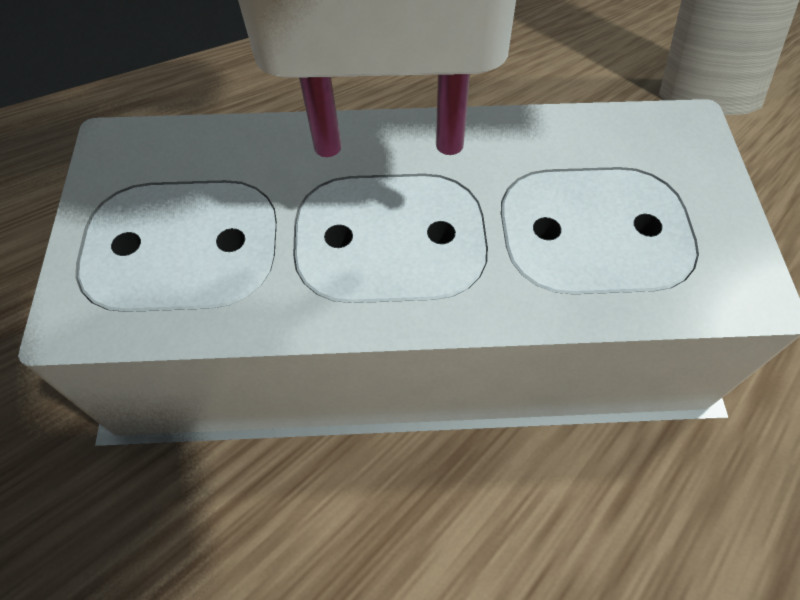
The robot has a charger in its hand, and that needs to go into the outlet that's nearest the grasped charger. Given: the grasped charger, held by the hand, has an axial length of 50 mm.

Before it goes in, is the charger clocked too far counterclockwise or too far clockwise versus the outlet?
clockwise

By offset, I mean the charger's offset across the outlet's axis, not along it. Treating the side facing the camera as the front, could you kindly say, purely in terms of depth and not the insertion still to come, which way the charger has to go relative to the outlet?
Toward the front

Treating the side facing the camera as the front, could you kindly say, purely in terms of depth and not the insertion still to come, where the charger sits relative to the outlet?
Behind it

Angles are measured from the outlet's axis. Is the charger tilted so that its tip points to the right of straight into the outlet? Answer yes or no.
yes

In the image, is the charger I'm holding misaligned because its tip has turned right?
Yes
